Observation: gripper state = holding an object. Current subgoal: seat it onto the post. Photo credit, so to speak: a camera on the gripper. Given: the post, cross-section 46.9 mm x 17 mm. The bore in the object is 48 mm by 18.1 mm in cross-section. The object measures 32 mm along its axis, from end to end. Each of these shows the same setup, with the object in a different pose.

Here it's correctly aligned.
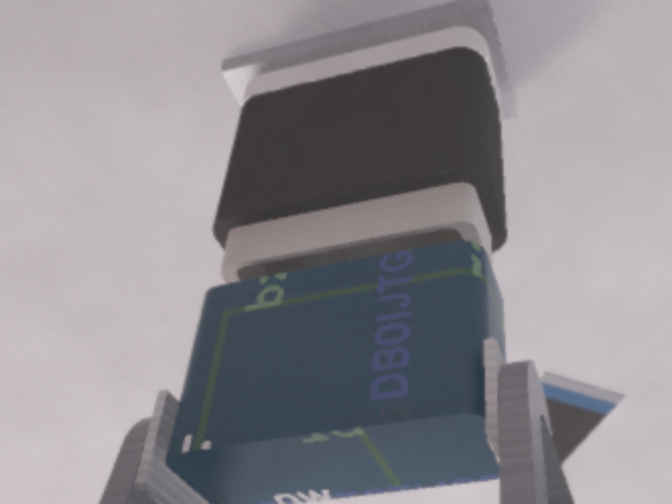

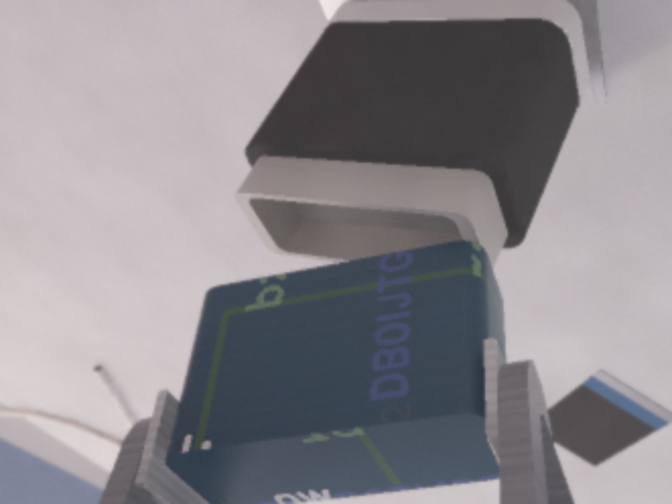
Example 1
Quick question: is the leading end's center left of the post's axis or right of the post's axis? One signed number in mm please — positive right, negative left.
4.6

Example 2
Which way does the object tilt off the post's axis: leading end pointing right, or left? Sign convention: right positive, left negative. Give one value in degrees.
-16.7

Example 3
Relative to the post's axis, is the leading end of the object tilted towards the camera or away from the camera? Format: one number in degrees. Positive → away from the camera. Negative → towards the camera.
13.4

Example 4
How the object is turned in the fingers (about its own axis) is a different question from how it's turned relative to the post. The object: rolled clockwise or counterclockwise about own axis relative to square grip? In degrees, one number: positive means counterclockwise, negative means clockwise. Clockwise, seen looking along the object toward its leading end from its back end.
0.0

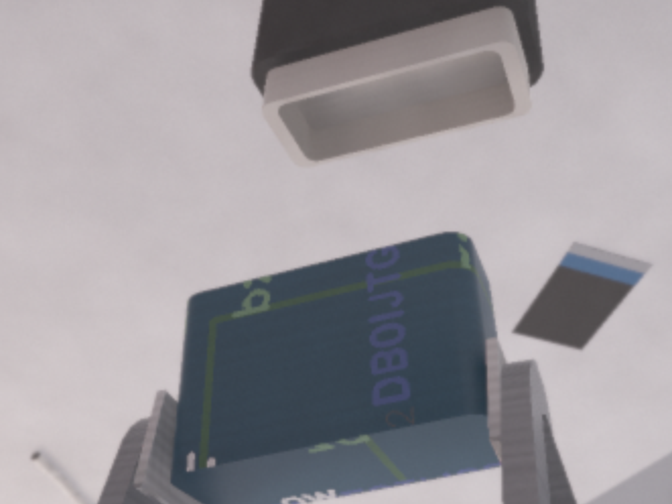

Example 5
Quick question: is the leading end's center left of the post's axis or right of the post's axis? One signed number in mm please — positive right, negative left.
-8.5

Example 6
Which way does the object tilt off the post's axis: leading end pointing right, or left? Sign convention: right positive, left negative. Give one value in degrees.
-4.2

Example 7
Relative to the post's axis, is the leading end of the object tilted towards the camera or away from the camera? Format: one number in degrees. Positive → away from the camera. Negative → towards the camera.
-0.3

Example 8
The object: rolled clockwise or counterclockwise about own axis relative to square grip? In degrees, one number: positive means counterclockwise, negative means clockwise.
-0.1

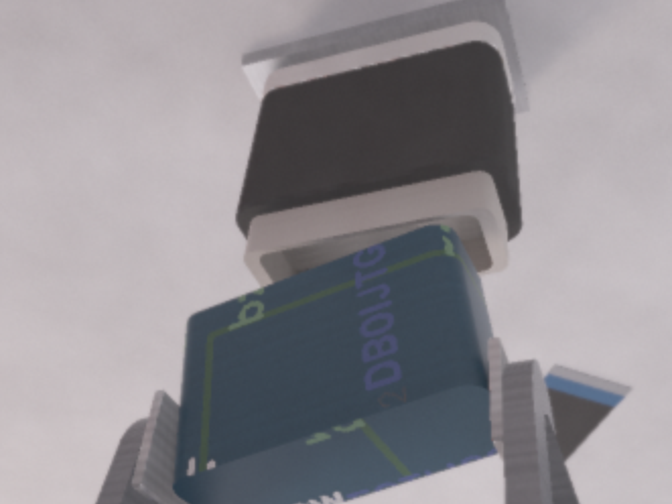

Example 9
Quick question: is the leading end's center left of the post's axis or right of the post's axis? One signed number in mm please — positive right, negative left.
-6.6

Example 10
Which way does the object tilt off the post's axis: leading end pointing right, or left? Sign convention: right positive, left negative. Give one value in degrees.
-7.9

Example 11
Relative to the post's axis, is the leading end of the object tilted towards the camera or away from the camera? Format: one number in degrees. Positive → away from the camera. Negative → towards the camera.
3.2

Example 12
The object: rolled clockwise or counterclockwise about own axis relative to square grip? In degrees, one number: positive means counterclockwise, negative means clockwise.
5.1

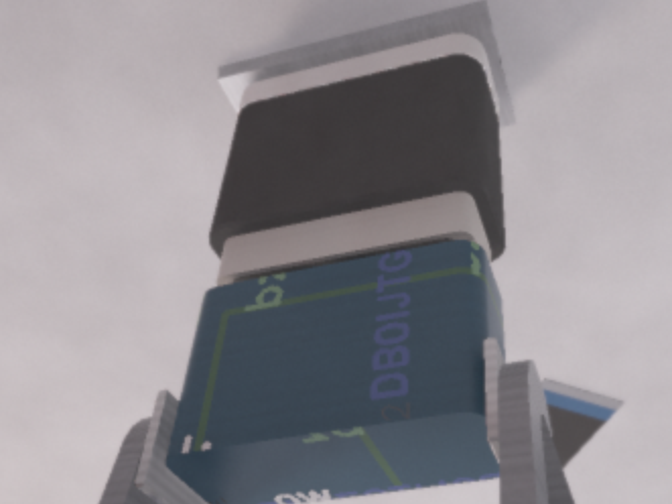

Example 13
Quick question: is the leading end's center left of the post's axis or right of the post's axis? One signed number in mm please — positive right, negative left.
0.1

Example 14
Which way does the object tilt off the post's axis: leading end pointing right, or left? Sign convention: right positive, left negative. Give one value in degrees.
-0.3

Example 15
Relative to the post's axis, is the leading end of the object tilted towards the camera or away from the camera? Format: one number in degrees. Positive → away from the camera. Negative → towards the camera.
0.2

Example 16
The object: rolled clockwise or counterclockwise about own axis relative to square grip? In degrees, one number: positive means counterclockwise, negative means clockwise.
0.0

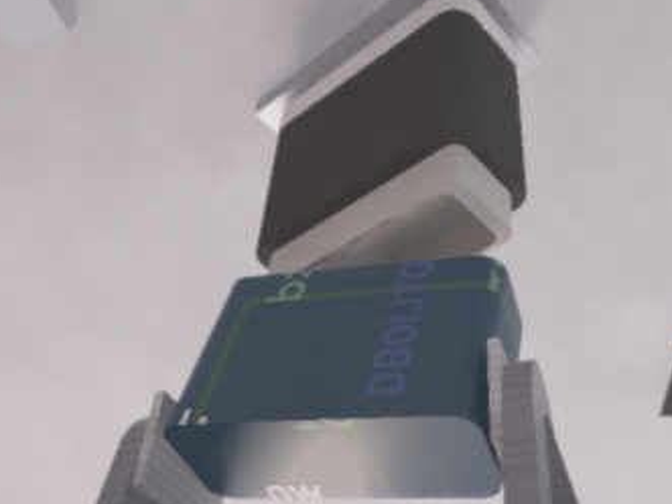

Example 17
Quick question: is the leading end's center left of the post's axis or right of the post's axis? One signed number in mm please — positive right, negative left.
-0.8

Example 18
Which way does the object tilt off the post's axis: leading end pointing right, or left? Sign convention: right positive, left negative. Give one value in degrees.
9.3

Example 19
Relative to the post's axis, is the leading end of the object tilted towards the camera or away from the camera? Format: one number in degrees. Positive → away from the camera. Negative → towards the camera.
4.3

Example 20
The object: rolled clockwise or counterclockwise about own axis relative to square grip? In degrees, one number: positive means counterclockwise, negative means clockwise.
-0.5

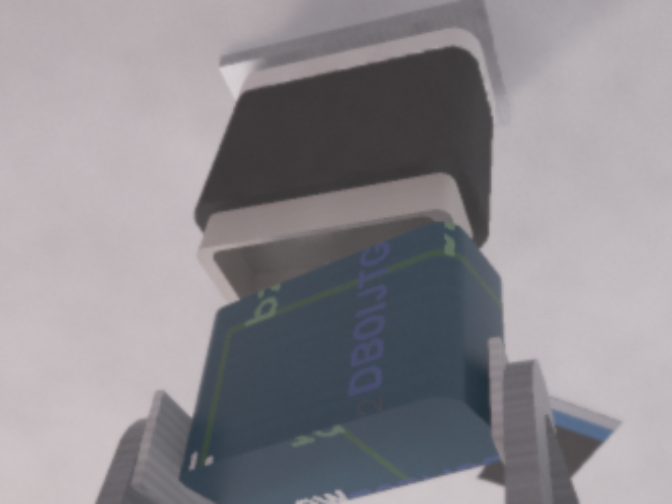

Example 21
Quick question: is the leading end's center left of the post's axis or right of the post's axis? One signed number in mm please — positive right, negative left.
4.9

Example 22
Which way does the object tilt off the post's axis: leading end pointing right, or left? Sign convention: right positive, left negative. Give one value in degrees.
-3.9

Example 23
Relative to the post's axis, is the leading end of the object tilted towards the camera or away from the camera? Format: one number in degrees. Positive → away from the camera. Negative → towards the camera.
-2.5

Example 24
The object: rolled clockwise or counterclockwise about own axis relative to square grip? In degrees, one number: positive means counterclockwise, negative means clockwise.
14.2

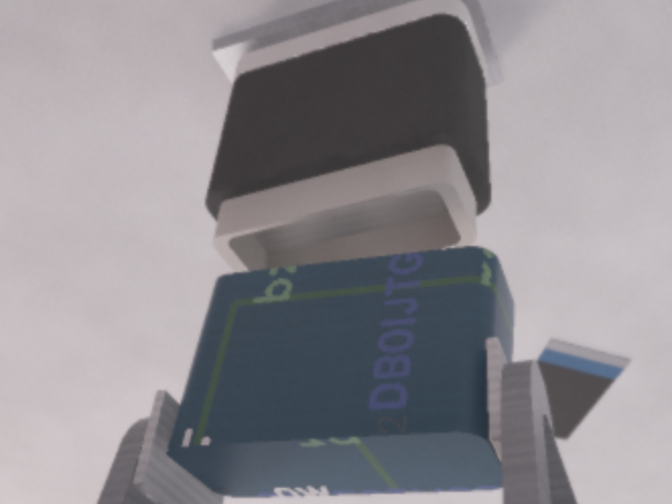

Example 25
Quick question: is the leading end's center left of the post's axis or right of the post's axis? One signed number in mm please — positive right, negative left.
4.4

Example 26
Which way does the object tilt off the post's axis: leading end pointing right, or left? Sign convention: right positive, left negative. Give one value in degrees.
4.0

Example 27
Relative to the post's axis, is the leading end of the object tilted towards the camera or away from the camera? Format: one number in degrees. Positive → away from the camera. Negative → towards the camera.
-3.7

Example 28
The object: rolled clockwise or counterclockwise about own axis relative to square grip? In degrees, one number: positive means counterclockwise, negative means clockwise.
0.1
